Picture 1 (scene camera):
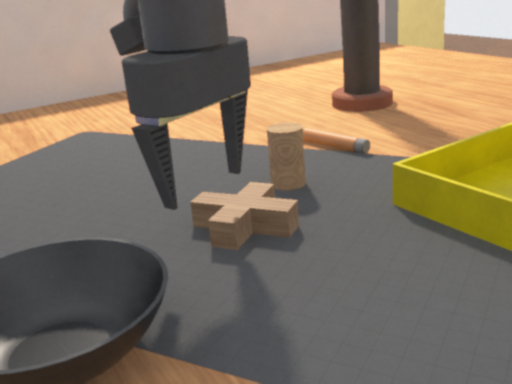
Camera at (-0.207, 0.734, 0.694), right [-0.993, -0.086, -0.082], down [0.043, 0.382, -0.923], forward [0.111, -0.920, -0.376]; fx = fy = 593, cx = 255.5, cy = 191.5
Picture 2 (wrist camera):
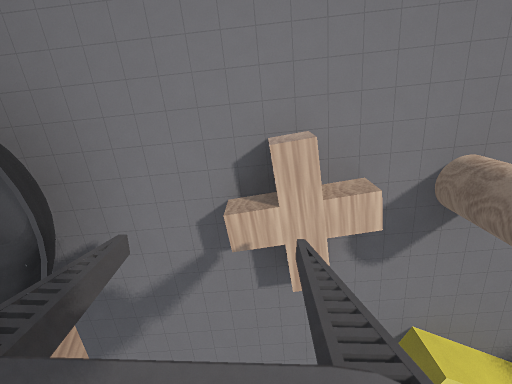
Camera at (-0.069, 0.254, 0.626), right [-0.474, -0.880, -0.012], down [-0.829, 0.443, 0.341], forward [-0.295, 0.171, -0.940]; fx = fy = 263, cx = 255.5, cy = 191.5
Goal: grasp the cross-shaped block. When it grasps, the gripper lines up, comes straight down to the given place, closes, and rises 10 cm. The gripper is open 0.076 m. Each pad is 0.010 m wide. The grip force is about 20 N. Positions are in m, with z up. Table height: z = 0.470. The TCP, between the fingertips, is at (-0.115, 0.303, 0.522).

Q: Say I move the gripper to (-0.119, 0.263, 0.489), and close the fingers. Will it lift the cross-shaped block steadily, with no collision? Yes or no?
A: No

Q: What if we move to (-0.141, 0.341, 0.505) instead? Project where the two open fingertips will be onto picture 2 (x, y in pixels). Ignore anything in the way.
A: (119, 291) and (252, 294)

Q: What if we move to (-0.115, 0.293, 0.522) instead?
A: (145, 235) and (315, 239)

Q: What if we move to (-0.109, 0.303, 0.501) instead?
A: (141, 215) and (286, 218)

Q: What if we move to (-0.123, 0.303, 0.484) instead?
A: (167, 220) and (293, 224)

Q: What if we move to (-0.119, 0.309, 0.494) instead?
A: (148, 227) and (282, 231)

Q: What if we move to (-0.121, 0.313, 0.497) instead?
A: (142, 236) and (278, 239)

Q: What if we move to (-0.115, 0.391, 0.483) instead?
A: (49, 267) and (165, 270)

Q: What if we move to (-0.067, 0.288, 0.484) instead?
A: (130, 123) and (273, 127)
